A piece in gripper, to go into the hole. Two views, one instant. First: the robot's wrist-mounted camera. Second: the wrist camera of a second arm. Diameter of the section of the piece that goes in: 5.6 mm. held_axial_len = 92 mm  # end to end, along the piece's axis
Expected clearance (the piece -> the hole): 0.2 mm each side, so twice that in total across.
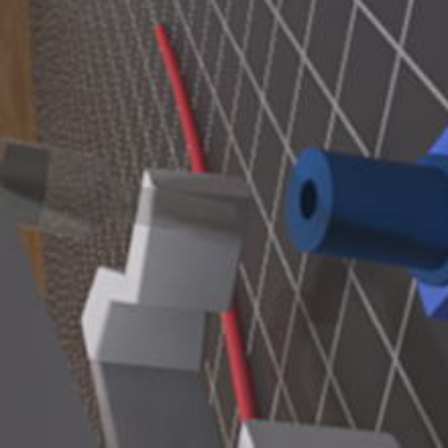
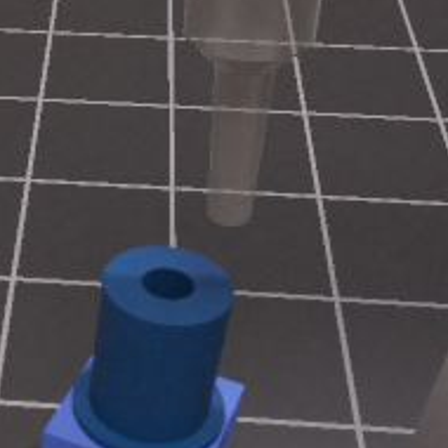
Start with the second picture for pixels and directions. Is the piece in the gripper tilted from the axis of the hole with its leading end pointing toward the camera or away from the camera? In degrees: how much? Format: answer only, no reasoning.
away, 2°
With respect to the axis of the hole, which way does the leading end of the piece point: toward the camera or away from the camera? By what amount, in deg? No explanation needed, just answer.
away, 2°
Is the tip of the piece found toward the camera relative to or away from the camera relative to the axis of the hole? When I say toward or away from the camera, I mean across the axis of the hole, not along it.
toward
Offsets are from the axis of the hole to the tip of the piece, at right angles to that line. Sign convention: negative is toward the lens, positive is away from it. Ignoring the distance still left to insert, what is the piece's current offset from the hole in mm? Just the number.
-2.2
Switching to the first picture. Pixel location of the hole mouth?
(308, 199)
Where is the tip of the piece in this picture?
(231, 222)
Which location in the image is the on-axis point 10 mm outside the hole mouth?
(241, 188)
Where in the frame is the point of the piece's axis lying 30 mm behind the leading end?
(22, 183)
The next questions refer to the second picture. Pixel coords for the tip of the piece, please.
(228, 214)
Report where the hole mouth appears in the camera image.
(168, 283)
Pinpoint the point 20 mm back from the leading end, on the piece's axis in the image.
(248, 35)
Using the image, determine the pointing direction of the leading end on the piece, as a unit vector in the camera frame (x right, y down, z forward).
[0.03, 0.79, 0.61]
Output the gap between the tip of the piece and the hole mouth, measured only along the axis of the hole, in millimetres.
11.9 mm
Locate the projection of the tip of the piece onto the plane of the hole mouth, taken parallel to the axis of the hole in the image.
(210, 303)
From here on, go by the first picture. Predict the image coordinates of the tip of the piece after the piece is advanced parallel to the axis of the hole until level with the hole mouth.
(313, 235)
